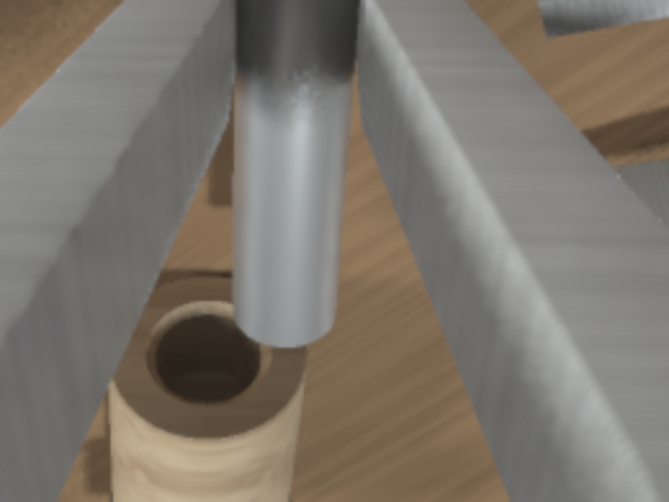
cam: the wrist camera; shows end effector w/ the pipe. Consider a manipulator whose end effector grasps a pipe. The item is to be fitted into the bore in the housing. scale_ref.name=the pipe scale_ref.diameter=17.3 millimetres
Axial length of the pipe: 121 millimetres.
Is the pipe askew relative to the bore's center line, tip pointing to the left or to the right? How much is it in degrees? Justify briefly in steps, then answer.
Tip at (284, 307)
50 mm back along its center line: (295, 38)
If it were straight, that would be at (312, 53)
The difference has a component of 16.3 px to the left
At about 7.19 px/mm, that's 16.3 / 7.19 = 2.3 mm
Its back end leans asin(2.3 / 50) = 3° that way, so its tip points to the right
Answer: right, 3 degrees
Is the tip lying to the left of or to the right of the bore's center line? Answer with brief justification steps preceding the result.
Tip at (284, 307), bore at (208, 350)
Gap along the axis ≈ 18.0 mm
Pushed straight in, it lands at (276, 378)
Its miss has a component of 69.7 px to the right
Scale that way ≈ 5.61 px/mm
Offset = 69.7 / 5.61 = 12.4 mm
Answer: right
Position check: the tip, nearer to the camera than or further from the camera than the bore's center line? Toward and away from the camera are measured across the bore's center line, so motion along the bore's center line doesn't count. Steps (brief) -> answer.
Tip at (284, 307), bore at (208, 350)
Gap along the axis ≈ 18.0 mm
Pushed straight in, it lands at (276, 378)
Its miss has a component of 23.4 px nearer to the camera
Scale that way ≈ 4.74 px/mm
Offset = 23.4 / 4.74 = 4.9 mm
Answer: nearer
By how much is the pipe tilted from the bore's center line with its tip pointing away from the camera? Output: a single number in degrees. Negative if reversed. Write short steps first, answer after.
Tip at (284, 307)
50 mm back along its center line: (295, 38)
If it were straight, that would be at (312, 53)
The difference has a component of 15.8 px further from the camera
At about 3.82 px/mm, that's 15.8 / 3.82 = 4.1 mm
Its back end leans asin(4.1 / 50) = 5° that way, so its tip points nearer to the camera
Answer: -5
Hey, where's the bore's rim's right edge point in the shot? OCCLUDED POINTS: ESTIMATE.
(261, 354)
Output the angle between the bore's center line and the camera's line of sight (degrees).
39 degrees
